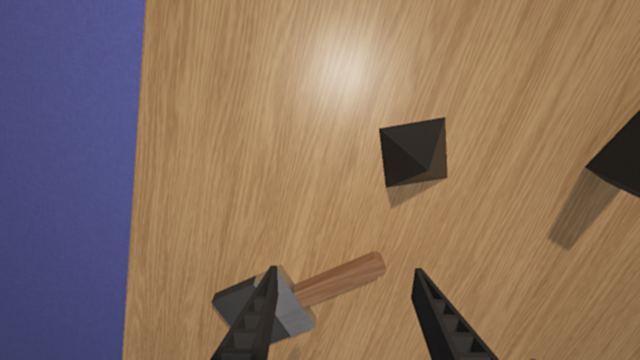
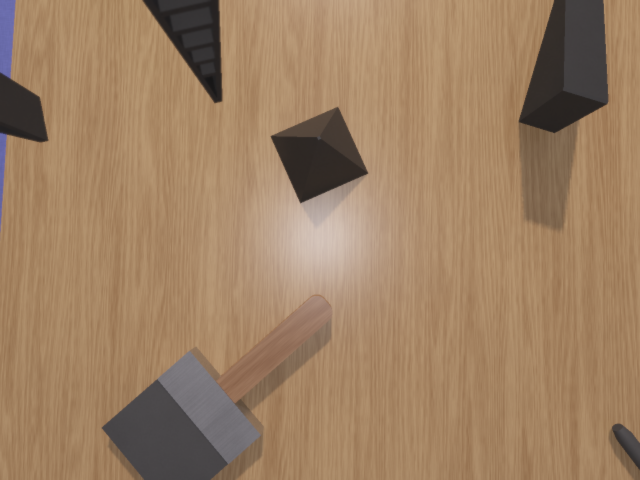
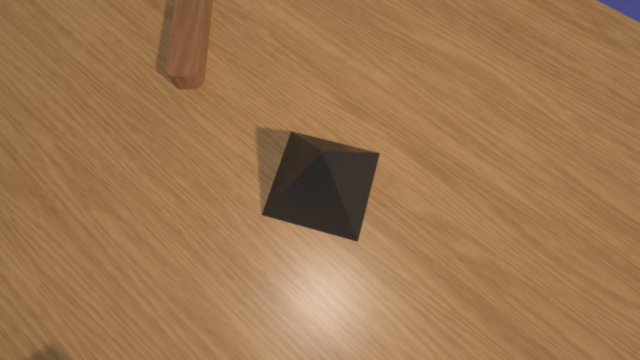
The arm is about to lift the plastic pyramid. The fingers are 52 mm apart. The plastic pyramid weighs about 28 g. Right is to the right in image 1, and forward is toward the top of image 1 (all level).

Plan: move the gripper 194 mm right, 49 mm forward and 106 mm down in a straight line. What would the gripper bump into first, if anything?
Nothing
